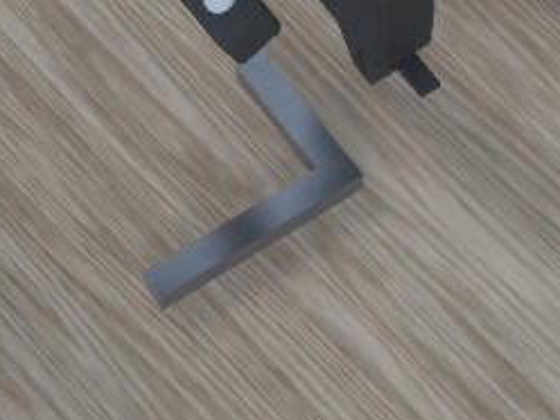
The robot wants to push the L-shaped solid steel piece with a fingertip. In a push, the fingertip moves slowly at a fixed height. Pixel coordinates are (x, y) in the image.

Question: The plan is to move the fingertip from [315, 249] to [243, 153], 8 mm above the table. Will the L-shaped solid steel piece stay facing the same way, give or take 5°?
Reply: Yes
